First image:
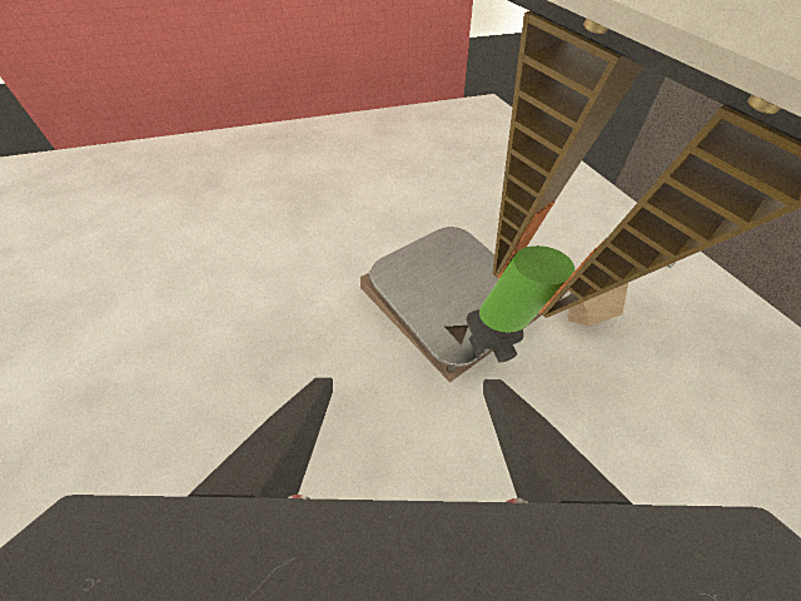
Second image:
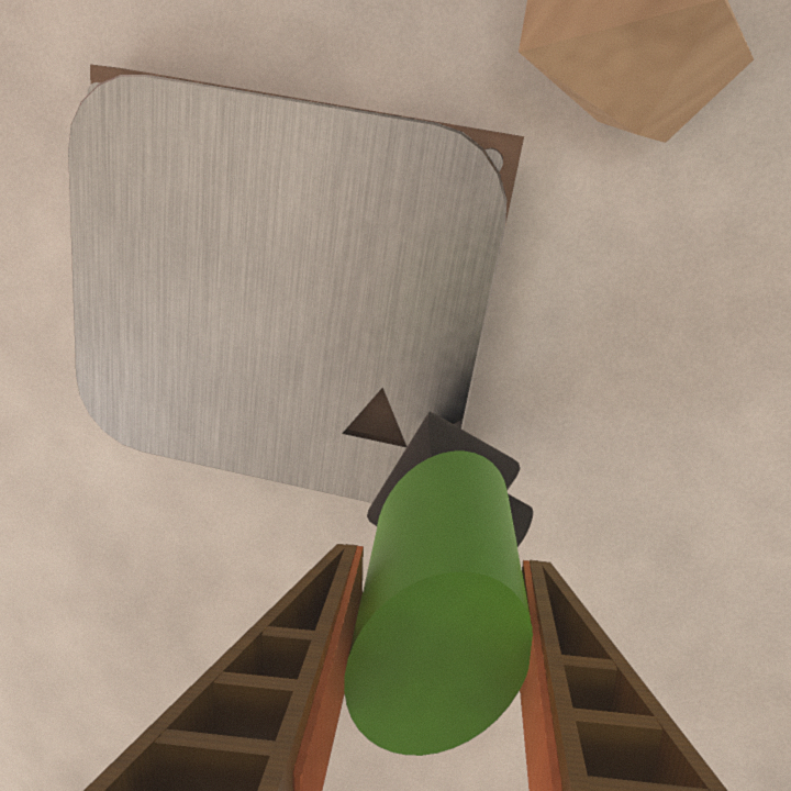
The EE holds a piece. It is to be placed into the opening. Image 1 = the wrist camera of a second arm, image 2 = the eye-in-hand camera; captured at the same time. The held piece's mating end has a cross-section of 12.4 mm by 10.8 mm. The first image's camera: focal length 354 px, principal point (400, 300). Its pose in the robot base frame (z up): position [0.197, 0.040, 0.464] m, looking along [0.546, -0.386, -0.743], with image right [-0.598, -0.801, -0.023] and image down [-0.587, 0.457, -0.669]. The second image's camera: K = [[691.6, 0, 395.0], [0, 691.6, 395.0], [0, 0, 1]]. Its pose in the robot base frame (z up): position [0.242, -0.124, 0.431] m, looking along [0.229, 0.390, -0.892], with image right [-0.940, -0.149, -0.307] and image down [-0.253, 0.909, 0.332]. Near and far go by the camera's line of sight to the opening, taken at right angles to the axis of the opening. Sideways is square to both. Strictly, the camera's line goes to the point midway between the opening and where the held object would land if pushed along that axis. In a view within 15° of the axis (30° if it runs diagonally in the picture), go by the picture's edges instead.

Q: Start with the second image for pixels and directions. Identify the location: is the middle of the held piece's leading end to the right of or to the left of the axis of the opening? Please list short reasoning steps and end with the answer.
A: Leading end at (443, 446), opening at (377, 423)
Gap along the axis ≈ 4.7 mm
Pushed straight in, it lands at (445, 437)
Its miss has a component of 69.3 px to the right
Scale that way ≈ 4.53 px/mm
Offset = 69.3 / 4.53 = 15.3 mm
Answer: right

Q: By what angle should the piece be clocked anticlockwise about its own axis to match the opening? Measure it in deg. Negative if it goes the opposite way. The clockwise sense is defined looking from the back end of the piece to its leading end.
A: 20

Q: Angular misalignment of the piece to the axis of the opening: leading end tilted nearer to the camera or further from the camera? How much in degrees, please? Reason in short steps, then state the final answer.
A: Leading end at (443, 446)
50 mm back along its center line: (439, 570)
If it were straight, that would be at (408, 594)
The difference has a component of 30.9 px nearer to the camera
At about 5.63 px/mm, that's 30.9 / 5.63 = 5.5 mm
Its back end leans asin(5.5 / 50) = 6° that way, so its leading end points further from the camera
Answer: further, 6°

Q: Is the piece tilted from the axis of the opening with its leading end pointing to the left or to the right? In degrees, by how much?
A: left, 3°

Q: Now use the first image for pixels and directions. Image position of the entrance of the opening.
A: (458, 332)

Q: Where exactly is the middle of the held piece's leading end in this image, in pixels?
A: (478, 347)

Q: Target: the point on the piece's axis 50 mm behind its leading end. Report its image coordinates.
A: (520, 295)

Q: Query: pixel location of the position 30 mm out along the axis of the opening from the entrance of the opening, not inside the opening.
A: (469, 302)

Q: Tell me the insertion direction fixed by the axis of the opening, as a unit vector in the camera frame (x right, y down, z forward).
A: [-0.07, 0.58, 0.82]

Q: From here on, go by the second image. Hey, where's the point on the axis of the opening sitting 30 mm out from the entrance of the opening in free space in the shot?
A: (345, 489)

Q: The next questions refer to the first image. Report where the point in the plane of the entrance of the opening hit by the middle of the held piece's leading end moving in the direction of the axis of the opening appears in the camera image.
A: (476, 351)
